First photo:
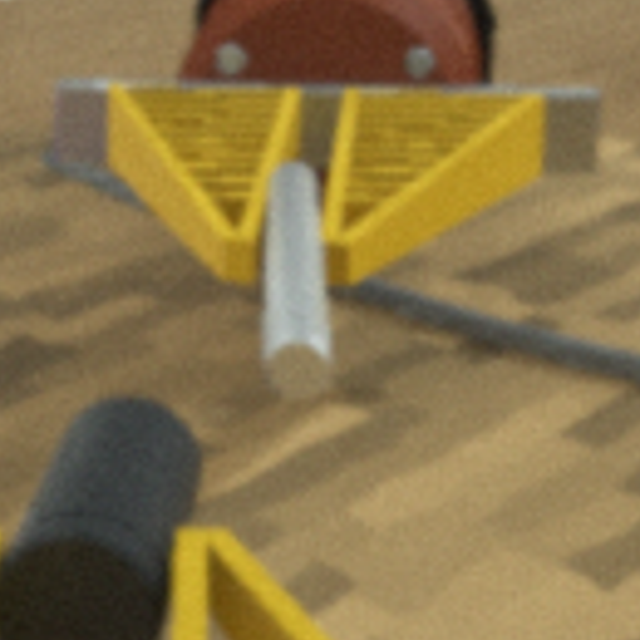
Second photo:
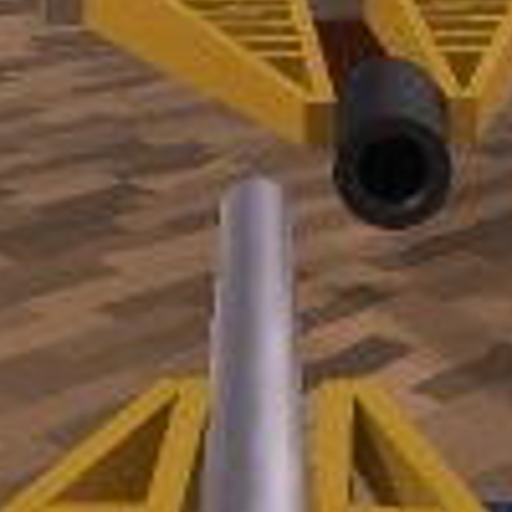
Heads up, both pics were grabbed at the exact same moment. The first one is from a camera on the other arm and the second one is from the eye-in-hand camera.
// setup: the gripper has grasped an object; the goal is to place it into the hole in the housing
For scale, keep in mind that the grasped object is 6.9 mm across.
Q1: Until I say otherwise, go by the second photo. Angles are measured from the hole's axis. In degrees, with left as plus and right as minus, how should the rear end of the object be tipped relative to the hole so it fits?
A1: +3°
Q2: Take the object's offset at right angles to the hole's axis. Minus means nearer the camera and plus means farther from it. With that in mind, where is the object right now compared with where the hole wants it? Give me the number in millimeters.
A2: -2 mm
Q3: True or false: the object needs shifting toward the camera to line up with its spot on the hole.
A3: False
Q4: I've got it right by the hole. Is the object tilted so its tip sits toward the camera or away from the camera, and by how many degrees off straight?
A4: Tip away from the camera, 2°
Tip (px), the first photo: (297,368)
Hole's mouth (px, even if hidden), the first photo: (130,464)
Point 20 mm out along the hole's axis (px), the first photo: (159,385)
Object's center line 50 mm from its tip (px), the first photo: (293,225)
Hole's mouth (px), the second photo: (392,173)
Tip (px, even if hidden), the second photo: (255,209)
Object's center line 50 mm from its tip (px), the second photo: (255,434)
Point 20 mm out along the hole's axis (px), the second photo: (397,237)
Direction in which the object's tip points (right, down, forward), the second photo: [-0.06, -0.13, 0.99]
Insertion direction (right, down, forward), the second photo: [0.00, -0.16, 0.99]
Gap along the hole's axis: 19 mm
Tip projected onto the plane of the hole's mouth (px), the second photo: (266,150)
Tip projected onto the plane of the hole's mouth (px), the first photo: (287,444)
